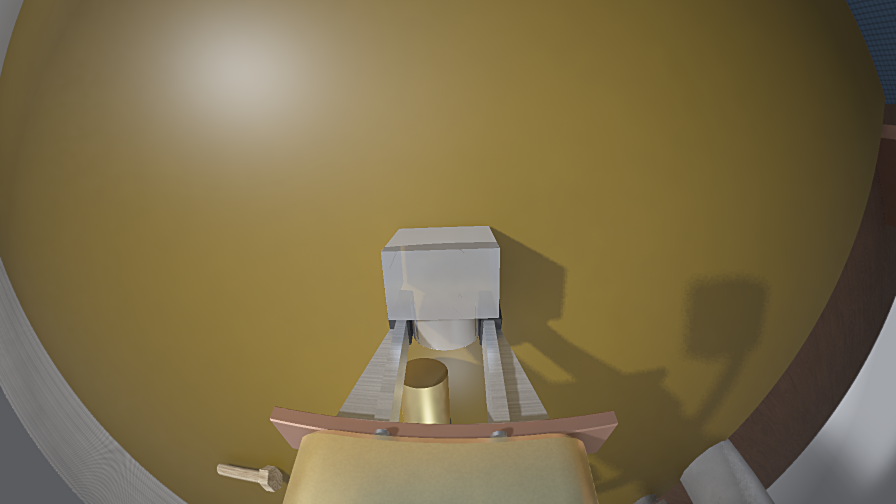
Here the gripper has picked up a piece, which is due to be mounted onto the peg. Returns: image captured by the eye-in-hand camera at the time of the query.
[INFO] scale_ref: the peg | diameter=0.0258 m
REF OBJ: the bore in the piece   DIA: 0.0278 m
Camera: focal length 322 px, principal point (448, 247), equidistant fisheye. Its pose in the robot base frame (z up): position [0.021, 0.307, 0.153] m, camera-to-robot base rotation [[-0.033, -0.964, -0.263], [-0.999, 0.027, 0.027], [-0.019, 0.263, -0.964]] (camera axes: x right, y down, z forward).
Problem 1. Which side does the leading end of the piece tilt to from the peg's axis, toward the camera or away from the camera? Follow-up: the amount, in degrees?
0°

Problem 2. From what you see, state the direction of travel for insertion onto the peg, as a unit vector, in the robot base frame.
[-1.00, 0.00, 0.00]

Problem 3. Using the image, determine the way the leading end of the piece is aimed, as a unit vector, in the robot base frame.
[-1.00, 0.00, 0.00]

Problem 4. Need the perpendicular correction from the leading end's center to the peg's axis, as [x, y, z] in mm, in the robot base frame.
[0.0, 12.8, 0.5]
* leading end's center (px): (446, 332)
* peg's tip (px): (422, 372)
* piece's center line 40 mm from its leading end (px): (442, 250)
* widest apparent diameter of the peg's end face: 51 px
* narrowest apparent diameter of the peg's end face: 30 px
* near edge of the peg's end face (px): (422, 388)
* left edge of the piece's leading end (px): (413, 334)
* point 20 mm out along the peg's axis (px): (419, 338)
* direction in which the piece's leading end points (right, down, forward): [0.04, 0.96, 0.26]
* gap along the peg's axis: 23.1 mm
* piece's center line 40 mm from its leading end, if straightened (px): (443, 250)
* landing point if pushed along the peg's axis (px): (448, 371)
